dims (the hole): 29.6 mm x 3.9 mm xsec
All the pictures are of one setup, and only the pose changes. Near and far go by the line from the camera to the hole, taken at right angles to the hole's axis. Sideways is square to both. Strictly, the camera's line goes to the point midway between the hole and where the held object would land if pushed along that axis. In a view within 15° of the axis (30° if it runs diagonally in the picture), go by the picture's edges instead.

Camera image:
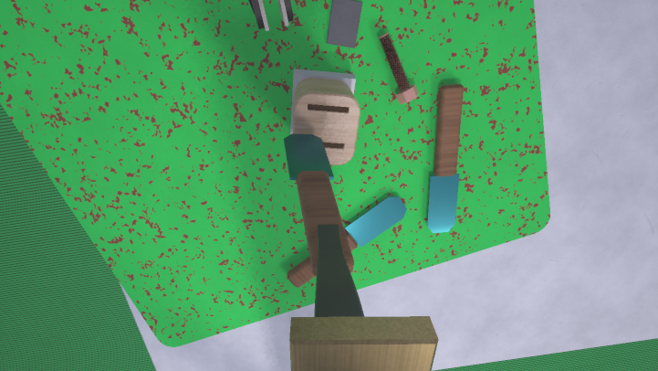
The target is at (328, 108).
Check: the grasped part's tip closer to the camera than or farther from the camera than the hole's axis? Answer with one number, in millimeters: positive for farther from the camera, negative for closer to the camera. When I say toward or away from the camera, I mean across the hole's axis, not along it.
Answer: 15.5

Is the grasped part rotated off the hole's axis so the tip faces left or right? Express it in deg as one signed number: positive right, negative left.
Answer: -4

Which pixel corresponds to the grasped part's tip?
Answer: (301, 134)

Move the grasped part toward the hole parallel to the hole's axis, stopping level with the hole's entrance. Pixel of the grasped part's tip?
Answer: (301, 134)

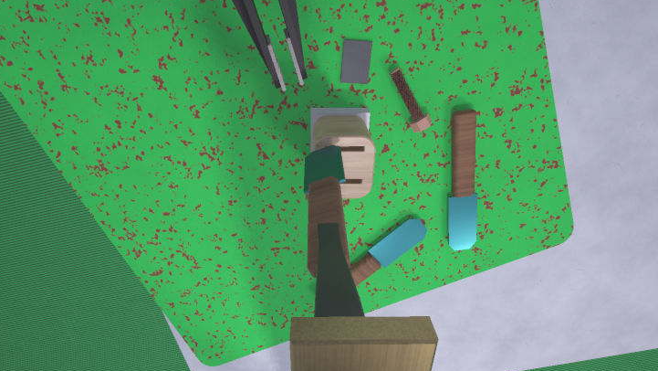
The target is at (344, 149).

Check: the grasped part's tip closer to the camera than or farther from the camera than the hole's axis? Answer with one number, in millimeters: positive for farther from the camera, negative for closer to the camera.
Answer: -3.2

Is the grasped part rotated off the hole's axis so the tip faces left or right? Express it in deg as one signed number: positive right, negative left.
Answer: 1

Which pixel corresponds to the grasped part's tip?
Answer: (322, 148)

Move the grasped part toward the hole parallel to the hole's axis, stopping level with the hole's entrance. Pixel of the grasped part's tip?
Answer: (322, 148)

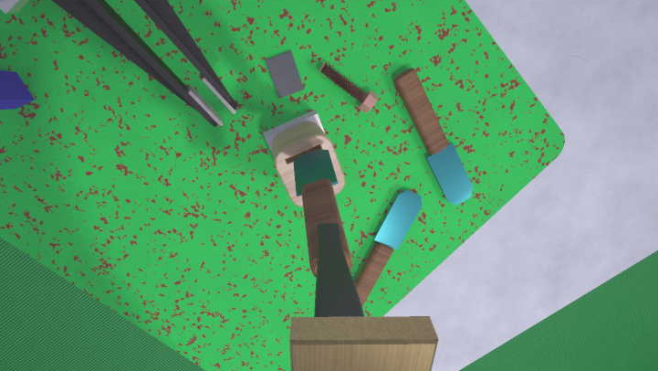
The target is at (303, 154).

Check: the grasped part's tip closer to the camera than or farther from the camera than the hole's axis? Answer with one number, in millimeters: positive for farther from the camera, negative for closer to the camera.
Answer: 0.0

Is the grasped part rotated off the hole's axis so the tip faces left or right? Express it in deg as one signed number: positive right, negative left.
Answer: 6

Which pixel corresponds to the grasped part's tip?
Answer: (310, 152)

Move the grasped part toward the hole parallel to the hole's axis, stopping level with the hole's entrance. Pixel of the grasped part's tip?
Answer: (309, 151)

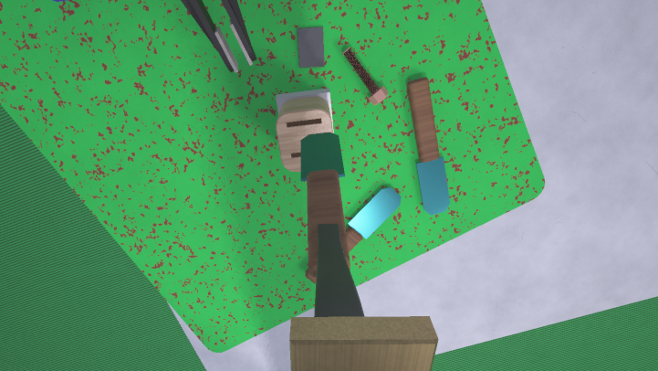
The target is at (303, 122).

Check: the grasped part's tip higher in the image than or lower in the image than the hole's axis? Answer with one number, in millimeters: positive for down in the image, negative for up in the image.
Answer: -2.2

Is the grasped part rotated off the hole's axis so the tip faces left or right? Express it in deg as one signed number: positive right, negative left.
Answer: -1

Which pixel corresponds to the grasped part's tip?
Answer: (319, 133)

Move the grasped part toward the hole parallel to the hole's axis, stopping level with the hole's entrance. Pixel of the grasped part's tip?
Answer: (318, 120)

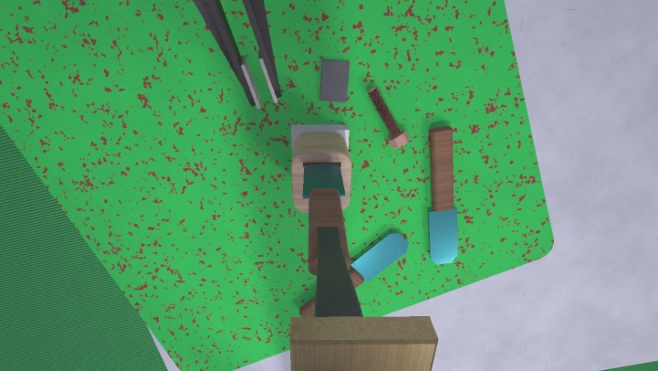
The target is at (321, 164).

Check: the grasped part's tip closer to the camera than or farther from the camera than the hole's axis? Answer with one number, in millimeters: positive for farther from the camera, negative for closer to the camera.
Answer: 0.0

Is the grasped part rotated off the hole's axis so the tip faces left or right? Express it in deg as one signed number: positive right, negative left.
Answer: 0

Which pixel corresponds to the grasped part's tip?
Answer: (321, 164)

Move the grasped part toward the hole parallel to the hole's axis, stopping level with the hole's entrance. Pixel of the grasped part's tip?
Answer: (321, 164)

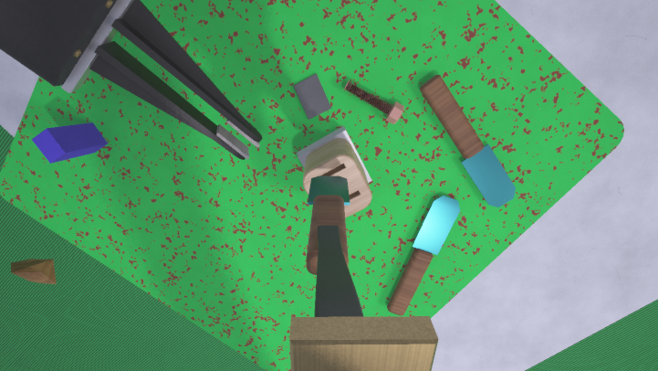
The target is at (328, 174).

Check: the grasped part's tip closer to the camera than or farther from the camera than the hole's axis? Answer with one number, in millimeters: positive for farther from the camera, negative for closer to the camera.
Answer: -2.3

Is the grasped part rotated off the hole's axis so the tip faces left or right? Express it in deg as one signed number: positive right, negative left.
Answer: 1

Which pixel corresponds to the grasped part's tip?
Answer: (329, 176)

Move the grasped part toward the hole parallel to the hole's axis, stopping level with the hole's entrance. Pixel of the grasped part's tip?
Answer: (328, 171)

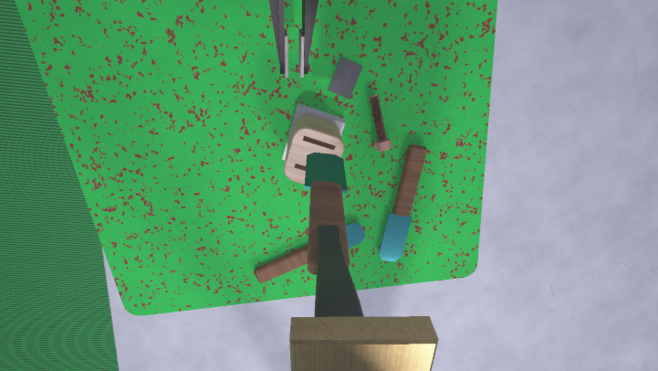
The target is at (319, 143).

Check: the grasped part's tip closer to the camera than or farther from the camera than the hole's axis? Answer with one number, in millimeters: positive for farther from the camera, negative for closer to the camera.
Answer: -7.0

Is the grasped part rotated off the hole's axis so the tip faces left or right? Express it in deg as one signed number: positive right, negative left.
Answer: 2

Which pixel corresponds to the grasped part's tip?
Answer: (324, 153)

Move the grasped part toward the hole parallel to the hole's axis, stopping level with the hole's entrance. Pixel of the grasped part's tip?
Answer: (322, 135)
